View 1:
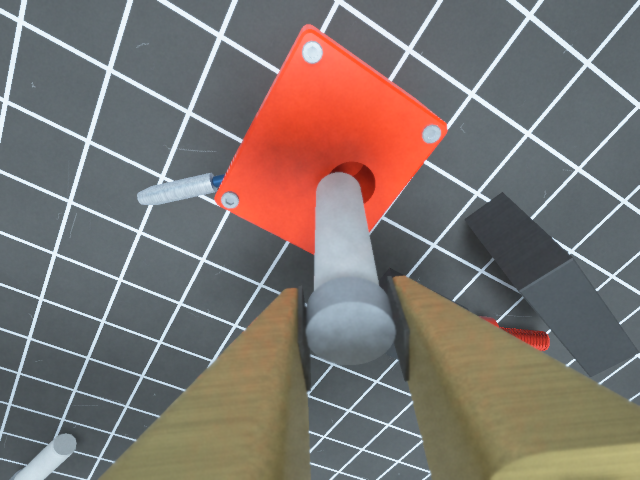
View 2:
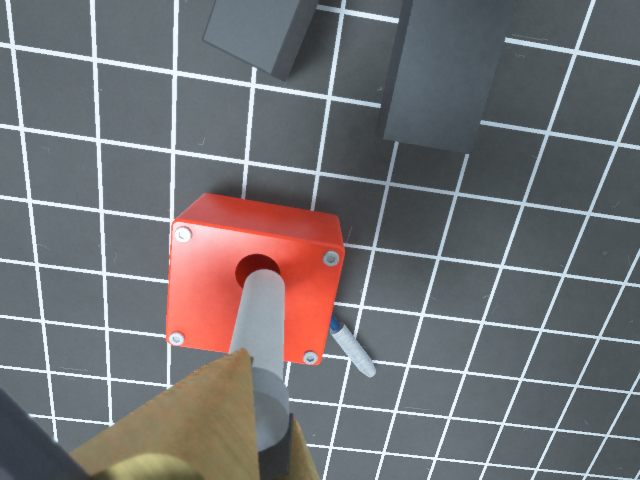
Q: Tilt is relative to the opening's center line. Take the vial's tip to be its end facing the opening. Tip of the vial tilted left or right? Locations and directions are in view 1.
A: Right
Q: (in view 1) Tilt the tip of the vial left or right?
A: Left
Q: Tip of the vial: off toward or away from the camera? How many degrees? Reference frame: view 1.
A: Toward, 2°
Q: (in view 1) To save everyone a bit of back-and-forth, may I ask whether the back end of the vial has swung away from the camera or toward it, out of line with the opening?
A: Away
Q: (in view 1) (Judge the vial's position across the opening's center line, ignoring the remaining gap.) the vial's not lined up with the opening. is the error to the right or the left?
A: to the left
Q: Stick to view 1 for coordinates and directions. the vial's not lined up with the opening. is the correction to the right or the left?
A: to the right
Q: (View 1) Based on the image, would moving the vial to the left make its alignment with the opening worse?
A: Yes
